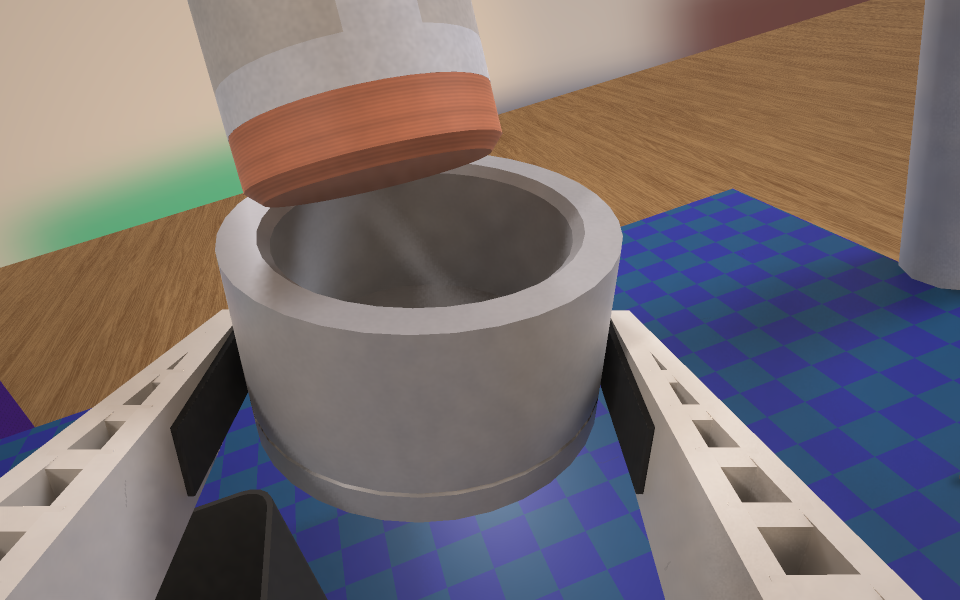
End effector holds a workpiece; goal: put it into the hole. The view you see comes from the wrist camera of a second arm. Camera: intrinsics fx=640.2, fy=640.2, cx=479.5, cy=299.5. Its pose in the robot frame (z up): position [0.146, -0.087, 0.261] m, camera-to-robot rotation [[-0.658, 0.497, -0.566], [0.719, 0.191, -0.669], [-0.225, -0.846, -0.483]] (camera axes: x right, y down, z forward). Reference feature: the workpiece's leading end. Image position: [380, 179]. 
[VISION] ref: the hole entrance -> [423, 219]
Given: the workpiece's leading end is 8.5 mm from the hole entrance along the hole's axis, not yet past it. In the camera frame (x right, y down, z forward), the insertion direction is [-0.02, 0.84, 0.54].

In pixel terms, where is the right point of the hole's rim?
[569, 213]
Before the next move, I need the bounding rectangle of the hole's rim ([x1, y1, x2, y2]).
[269, 164, 573, 299]
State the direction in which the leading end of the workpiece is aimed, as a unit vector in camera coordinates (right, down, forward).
[0.24, 0.96, 0.12]
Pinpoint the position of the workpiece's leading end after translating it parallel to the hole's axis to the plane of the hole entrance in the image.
[383, 231]
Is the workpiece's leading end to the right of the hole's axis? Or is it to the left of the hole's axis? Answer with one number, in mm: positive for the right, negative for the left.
-6
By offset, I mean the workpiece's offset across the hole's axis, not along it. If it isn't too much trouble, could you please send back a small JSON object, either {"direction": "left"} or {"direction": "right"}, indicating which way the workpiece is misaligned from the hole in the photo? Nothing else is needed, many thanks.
{"direction": "left"}
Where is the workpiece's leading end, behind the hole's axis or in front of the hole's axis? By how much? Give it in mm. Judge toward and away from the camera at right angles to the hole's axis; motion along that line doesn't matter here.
In front, 4 mm
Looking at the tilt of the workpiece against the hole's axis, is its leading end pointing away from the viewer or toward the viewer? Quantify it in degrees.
Toward, 27°
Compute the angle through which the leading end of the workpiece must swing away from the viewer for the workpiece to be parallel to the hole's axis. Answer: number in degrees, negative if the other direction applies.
27
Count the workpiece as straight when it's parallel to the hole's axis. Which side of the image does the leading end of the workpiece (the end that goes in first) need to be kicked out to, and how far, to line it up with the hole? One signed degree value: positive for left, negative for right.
12°
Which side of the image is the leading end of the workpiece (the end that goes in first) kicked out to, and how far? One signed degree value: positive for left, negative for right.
-12°
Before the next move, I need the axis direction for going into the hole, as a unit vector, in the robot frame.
[0.12, -0.22, -0.97]
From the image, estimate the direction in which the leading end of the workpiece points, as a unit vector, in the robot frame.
[0.25, 0.28, -0.93]
